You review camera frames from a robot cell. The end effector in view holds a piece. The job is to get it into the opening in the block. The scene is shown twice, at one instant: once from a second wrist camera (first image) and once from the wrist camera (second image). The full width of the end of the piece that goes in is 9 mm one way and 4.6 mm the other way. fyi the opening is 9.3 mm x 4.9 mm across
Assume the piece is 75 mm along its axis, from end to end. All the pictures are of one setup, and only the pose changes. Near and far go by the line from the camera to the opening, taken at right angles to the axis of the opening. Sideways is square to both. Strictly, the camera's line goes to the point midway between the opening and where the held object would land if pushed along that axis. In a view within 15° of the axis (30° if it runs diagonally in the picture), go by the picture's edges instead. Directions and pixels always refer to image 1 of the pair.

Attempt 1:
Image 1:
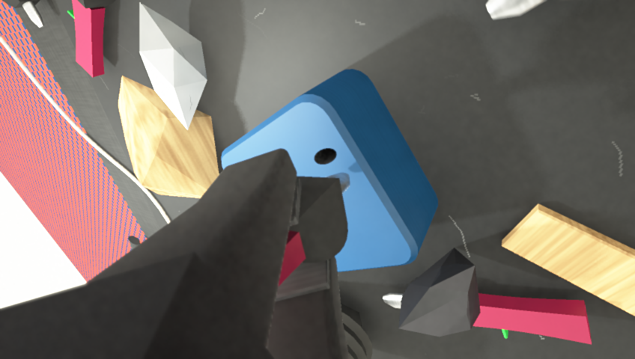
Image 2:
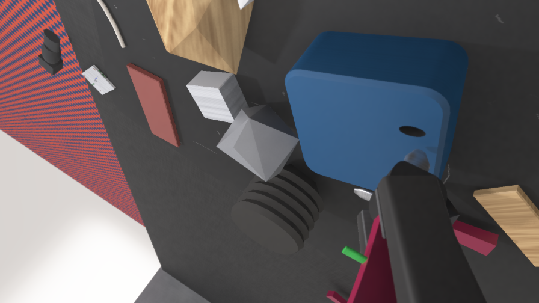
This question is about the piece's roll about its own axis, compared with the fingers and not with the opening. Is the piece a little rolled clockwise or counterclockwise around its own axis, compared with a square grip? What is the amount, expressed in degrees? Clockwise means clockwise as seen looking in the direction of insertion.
5 degrees clockwise
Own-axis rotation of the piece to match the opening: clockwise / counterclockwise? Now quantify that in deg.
23 degrees counterclockwise
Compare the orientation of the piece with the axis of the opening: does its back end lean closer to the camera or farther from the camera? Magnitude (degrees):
5 degrees closer
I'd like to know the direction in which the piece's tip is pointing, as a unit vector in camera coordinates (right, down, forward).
[0.49, -0.45, 0.75]

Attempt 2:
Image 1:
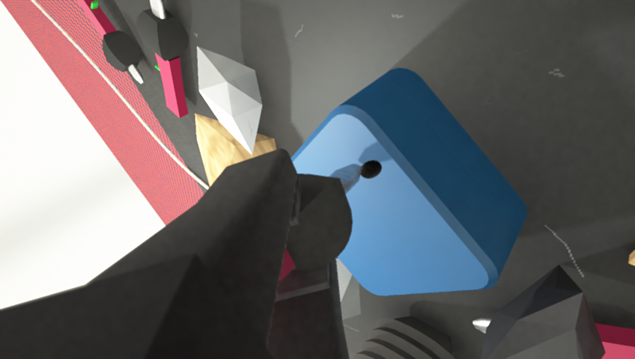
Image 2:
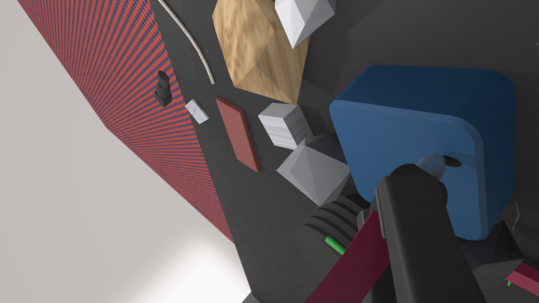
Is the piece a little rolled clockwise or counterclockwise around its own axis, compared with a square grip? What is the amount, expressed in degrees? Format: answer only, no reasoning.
0 degrees
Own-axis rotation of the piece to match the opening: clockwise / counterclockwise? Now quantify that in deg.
32 degrees counterclockwise
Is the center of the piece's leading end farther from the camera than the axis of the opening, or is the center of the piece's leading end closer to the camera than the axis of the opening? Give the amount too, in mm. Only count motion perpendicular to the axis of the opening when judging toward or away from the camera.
1.5 mm farther
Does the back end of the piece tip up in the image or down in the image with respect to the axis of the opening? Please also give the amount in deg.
1 degree down
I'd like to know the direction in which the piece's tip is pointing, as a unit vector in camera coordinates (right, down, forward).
[0.63, -0.56, 0.54]

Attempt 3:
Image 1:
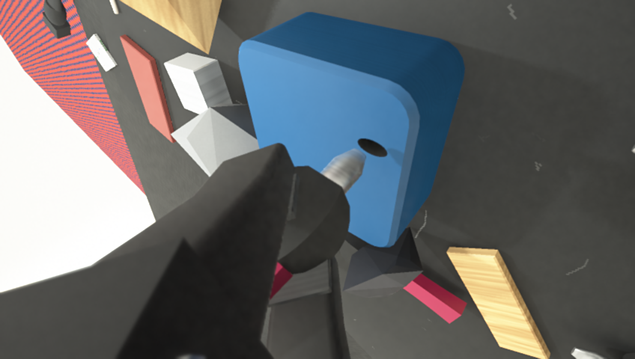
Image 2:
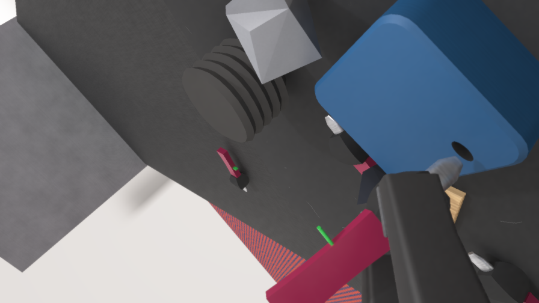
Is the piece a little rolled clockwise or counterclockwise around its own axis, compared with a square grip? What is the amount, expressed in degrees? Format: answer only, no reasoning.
22 degrees clockwise
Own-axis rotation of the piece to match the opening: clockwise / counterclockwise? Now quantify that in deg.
1 degree clockwise
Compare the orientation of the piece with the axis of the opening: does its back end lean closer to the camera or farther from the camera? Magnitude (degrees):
17 degrees farther
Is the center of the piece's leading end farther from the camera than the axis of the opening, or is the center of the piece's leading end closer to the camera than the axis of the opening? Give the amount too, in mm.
1.7 mm closer
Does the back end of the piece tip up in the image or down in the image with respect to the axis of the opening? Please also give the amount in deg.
4 degrees down
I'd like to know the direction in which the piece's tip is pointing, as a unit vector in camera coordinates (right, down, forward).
[0.65, -0.72, 0.24]

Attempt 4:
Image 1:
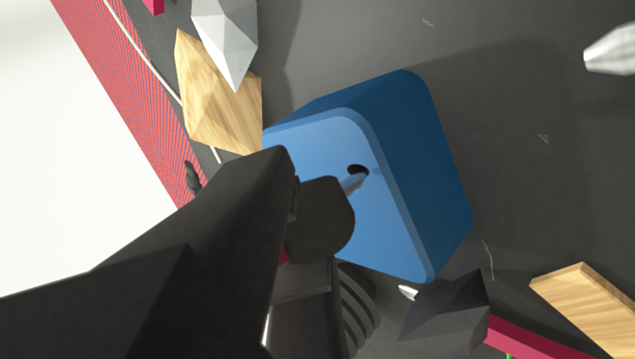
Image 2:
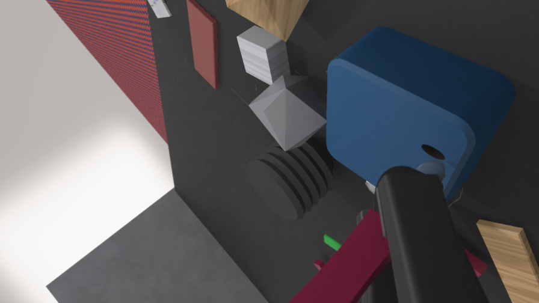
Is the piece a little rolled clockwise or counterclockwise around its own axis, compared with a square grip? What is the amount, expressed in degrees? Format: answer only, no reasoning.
18 degrees counterclockwise
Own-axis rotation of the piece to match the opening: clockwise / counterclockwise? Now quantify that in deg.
8 degrees clockwise
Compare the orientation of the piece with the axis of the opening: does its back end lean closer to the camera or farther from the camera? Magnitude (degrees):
5 degrees closer
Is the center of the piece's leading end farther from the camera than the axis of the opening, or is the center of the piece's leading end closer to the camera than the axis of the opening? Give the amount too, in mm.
3.7 mm closer
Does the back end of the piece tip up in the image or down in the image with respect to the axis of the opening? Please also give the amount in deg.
3 degrees up
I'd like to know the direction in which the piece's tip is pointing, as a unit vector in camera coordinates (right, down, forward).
[0.69, -0.47, 0.55]

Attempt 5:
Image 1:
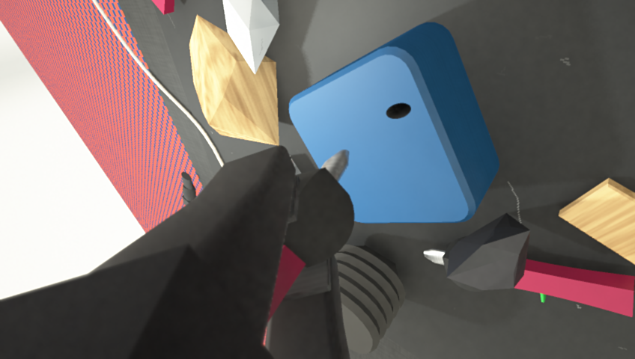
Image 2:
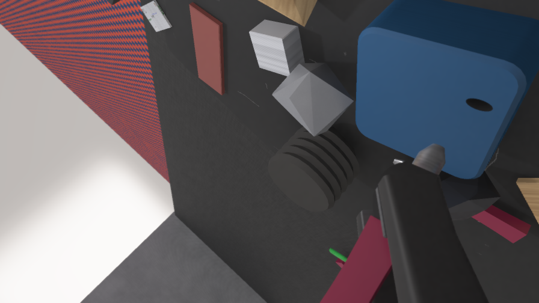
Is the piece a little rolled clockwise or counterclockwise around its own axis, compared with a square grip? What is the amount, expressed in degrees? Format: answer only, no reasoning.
15 degrees counterclockwise
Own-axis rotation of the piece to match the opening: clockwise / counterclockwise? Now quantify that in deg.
1 degree clockwise
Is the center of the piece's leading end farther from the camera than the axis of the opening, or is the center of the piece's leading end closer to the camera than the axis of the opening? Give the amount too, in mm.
3.1 mm farther
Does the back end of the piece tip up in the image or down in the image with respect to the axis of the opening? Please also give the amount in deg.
13 degrees down
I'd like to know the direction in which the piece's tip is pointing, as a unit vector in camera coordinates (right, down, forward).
[0.47, -0.73, 0.50]
